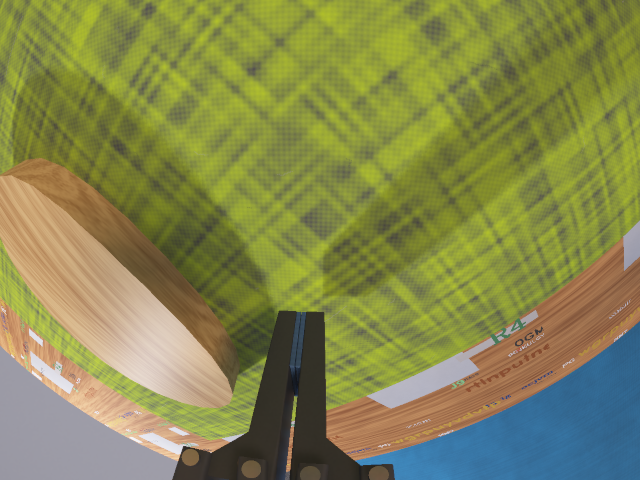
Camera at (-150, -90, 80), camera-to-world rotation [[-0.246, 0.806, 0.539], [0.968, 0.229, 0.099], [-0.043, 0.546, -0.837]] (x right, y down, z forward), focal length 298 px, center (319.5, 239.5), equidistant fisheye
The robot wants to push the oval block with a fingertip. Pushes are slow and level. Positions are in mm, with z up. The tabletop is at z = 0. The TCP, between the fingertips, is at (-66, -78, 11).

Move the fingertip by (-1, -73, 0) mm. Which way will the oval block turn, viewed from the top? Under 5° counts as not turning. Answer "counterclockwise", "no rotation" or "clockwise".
counterclockwise

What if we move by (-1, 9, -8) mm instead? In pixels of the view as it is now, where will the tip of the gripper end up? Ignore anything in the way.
(328, 316)

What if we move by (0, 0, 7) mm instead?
(301, 344)

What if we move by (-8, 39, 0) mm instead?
(409, 334)
